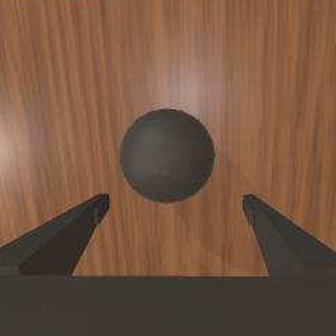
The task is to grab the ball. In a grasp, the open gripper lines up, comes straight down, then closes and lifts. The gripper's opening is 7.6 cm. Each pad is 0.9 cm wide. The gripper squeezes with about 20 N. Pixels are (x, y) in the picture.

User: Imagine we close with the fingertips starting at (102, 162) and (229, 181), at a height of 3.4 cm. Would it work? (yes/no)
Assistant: yes
